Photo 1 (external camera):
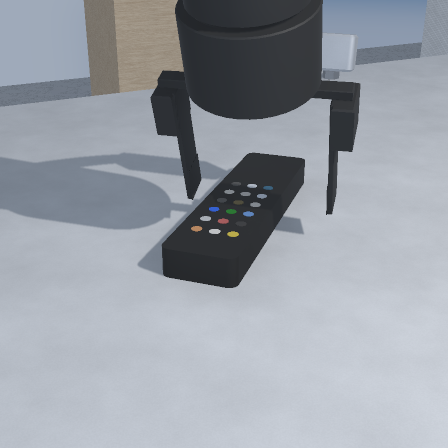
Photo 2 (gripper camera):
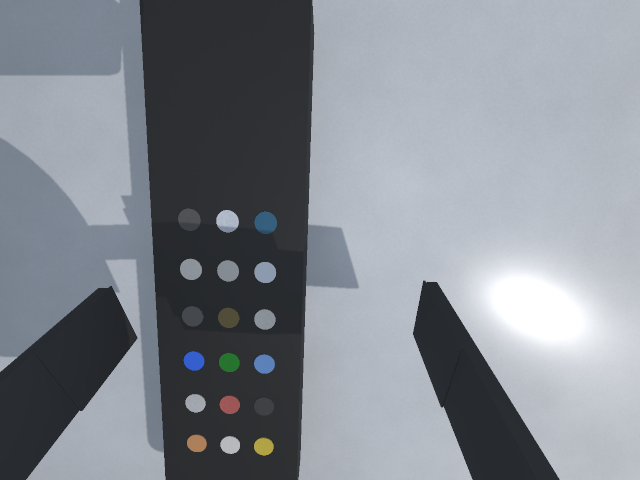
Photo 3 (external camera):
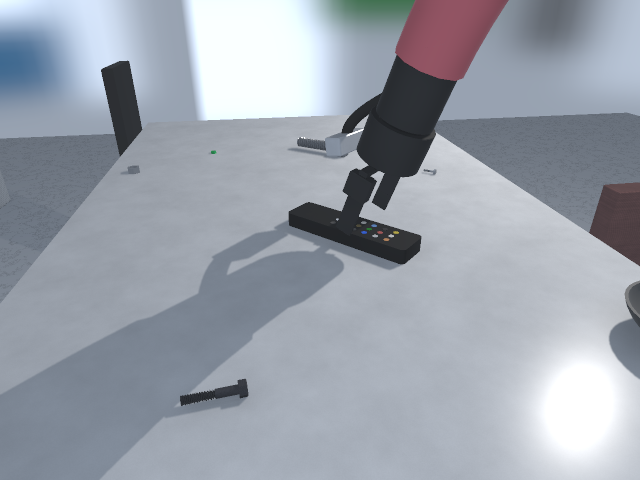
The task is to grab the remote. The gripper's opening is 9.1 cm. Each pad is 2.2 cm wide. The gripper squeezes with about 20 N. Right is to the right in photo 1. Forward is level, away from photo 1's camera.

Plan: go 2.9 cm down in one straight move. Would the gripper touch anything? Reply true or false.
true
